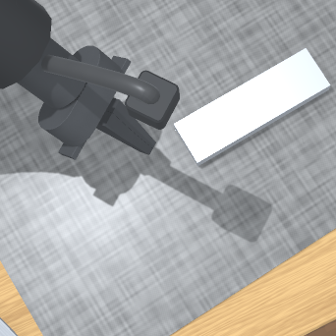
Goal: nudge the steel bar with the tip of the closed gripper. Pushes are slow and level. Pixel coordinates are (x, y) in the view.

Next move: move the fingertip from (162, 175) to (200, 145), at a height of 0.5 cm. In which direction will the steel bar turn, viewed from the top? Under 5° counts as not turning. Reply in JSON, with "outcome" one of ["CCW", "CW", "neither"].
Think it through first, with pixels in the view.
In the view, it goes mostly right.
The center of mass is at (252, 106).
The push's line passes through the center of mass.
Pushing right, through the center of mass, slides it with almost no turn.
Answer: {"outcome": "neither"}
